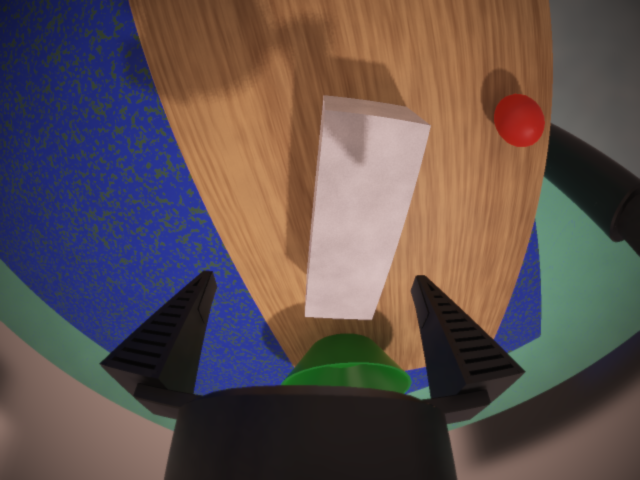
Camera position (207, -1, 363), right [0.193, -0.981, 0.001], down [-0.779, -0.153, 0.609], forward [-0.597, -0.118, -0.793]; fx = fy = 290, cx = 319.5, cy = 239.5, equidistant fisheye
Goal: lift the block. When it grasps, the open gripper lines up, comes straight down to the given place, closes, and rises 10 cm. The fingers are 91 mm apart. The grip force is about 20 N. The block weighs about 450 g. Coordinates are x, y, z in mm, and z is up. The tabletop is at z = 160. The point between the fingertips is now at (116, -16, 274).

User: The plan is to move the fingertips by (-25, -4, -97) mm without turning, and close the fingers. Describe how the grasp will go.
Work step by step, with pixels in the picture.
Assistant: Open fingertips: (256, 213) and (374, 215)
Their height above the table: 17 mm
Way in: a finger hits the block at (380, 248).
Answer: A finger hits the block on the way in.
